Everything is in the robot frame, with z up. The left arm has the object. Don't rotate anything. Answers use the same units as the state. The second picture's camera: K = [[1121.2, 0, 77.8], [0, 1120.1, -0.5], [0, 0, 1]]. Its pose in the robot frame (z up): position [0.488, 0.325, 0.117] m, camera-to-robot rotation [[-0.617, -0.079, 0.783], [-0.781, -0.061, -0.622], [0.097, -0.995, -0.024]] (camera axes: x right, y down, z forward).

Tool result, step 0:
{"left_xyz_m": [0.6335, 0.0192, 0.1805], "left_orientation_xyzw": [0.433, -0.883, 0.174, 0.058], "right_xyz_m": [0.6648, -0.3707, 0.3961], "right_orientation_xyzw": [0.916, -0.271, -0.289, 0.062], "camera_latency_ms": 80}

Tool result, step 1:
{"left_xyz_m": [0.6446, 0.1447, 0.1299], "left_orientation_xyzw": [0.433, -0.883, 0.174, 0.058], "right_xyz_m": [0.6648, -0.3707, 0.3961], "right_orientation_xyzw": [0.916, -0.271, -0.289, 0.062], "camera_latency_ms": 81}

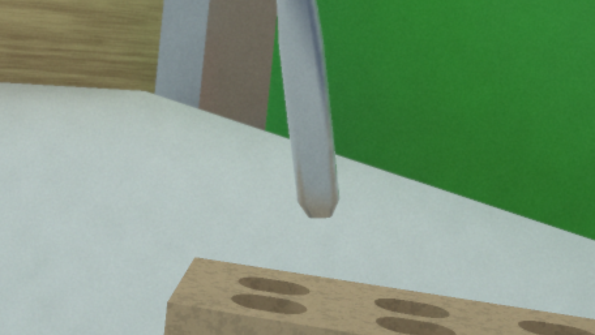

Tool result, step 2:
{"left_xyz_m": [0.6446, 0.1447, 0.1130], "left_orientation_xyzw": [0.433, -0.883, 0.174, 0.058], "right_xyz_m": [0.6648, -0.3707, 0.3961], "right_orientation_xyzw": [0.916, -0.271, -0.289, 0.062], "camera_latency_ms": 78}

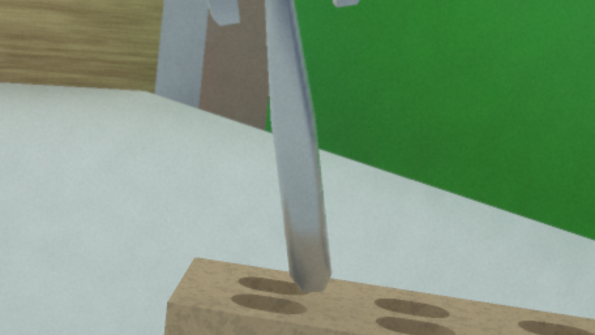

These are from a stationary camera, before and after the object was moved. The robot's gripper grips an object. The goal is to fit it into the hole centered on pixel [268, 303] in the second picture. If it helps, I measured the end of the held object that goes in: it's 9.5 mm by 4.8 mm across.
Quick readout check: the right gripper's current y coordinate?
-0.3707
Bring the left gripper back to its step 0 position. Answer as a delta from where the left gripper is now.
[-0.0111, -0.1255, 0.0675]
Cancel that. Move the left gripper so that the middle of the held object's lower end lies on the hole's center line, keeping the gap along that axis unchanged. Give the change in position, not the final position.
[0.0033, 0.0105, 0.0000]
